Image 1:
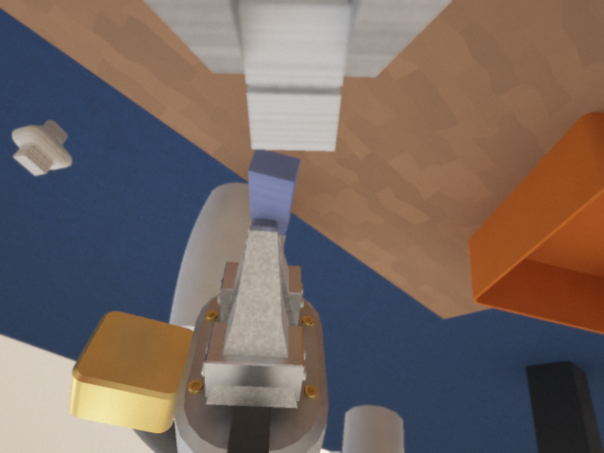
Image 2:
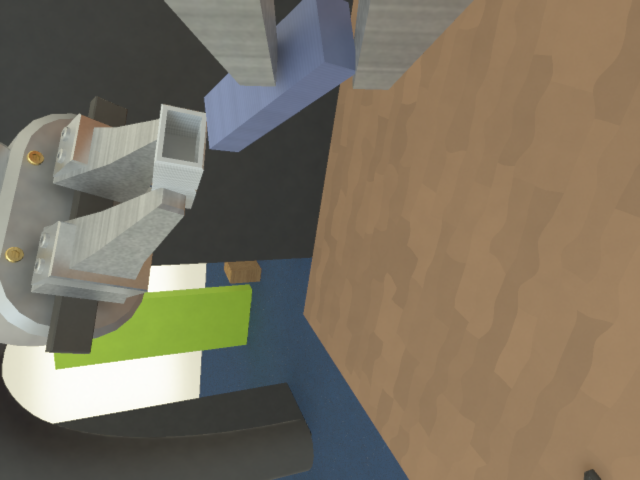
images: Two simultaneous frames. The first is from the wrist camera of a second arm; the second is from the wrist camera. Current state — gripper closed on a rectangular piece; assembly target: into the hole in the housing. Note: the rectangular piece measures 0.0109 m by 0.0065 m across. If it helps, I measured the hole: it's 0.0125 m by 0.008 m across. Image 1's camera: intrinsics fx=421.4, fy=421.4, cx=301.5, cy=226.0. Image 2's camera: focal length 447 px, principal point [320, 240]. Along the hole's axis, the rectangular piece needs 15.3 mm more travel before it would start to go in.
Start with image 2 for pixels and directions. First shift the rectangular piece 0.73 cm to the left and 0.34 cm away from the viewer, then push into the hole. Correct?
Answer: No. Tilt the rectangular piece's back end 17.0° to the left, pivoting on its tip. Roll it 12.2° clockwise, as seen from its back end. Then make that move, and push it straight in.
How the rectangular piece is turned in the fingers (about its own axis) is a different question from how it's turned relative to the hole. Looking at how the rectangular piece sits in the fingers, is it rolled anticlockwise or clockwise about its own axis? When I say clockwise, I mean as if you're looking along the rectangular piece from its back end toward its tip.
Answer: Anticlockwise
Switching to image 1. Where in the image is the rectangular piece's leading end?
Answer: [274, 164]
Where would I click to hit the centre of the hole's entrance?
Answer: [293, 132]
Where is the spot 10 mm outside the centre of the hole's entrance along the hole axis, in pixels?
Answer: [293, 169]
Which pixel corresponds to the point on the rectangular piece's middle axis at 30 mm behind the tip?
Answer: [271, 214]
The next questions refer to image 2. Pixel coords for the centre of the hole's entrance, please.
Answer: [182, 136]
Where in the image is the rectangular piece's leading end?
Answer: [221, 125]
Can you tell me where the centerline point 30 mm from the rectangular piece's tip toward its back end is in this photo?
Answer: [307, 54]
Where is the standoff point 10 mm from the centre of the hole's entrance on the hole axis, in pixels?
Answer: [186, 113]
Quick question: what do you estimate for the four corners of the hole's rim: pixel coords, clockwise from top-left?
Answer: [167, 109], [202, 116], [197, 163], [161, 156]
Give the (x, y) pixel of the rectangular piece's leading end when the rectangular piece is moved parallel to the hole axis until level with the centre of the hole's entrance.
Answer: [210, 158]
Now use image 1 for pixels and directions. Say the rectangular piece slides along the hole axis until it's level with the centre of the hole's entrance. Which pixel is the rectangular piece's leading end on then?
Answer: [272, 110]
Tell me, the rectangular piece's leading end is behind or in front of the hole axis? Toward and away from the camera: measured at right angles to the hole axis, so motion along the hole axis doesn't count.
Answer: Behind
